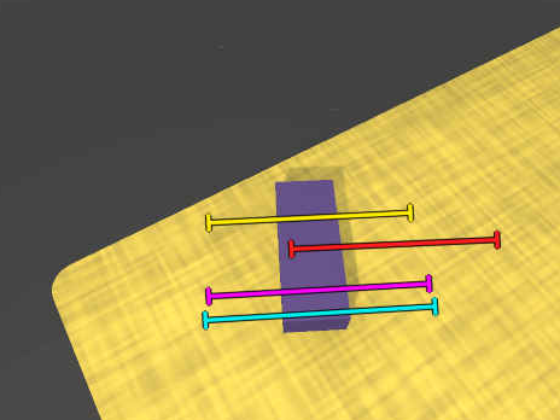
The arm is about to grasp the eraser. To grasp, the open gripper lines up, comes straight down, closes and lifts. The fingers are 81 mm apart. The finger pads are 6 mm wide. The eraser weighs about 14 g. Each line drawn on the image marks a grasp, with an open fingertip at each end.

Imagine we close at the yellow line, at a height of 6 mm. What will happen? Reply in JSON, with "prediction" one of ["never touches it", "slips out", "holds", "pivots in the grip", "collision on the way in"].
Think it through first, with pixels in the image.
Open fingertips: (208, 222) and (410, 212)
Way in: clear.
The fingers overlap it by 6 mm from their tips.
Width at the pads: 22 mm
Once gripped, the pads press on it head-on.
Weight: about 14 g
Center of mass: (309, 252), 15 mm horizontally from the middle of where it's gripped
The pads can hold that.
Answer: {"prediction": "holds"}
